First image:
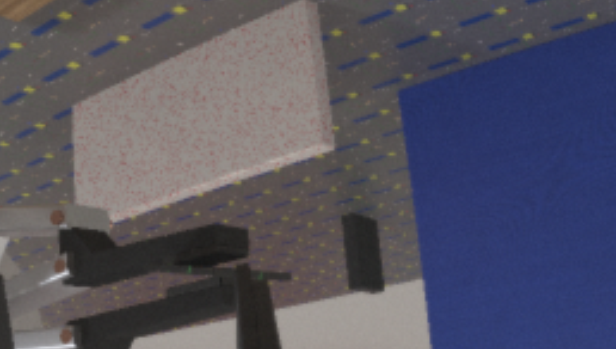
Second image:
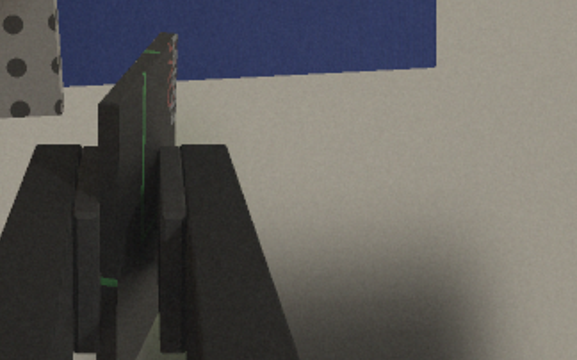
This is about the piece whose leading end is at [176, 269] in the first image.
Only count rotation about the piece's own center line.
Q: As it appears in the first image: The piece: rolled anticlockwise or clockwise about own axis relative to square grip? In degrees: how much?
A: Clockwise, 15.0°
